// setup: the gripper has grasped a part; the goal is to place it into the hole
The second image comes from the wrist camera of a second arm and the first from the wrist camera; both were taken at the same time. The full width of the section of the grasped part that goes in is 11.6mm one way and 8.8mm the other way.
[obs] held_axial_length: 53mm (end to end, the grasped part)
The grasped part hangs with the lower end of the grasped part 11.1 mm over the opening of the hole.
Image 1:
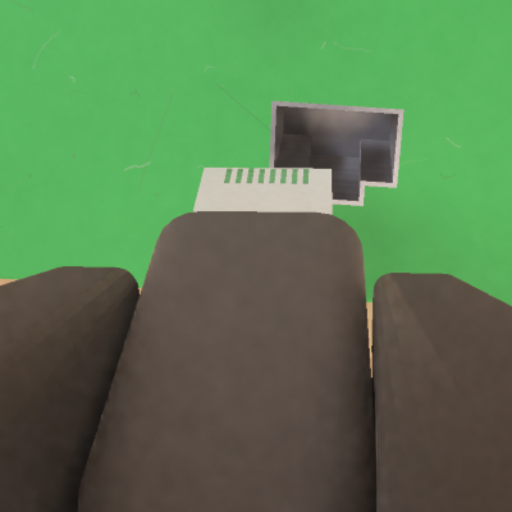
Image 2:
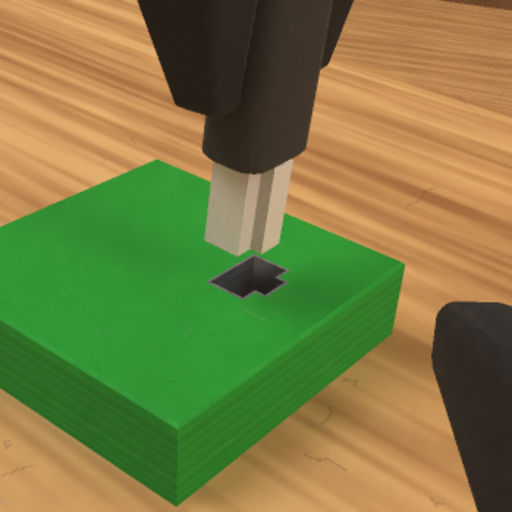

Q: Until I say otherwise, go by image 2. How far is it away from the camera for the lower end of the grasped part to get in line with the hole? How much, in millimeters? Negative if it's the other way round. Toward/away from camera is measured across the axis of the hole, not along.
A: 6.1
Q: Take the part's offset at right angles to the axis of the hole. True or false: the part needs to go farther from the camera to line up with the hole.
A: True
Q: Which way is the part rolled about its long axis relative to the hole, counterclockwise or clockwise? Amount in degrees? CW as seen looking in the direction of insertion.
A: Counterclockwise, 3°
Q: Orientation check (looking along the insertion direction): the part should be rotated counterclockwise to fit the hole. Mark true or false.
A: False
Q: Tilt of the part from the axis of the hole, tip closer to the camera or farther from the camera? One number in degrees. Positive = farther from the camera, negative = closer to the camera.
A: 1
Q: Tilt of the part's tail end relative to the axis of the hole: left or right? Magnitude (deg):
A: Right, 4°
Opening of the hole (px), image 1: (335, 144)
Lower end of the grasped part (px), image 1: (268, 200)
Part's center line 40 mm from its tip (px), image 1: (239, 454)
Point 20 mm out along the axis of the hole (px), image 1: (330, 213)
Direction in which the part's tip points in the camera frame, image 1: [-0.01, -0.50, 0.86]
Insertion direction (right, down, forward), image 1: [0.02, -0.45, 0.89]
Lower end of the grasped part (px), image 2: (242, 236)
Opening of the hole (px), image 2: (248, 276)
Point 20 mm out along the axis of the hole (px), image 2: (256, 170)
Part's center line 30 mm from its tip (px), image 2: (268, 52)
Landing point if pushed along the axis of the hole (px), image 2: (238, 294)
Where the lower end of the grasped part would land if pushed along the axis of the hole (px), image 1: (277, 164)
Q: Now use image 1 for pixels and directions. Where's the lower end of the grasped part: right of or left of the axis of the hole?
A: Left
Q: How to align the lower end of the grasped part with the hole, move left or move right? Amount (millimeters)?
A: Right, 5.5 mm
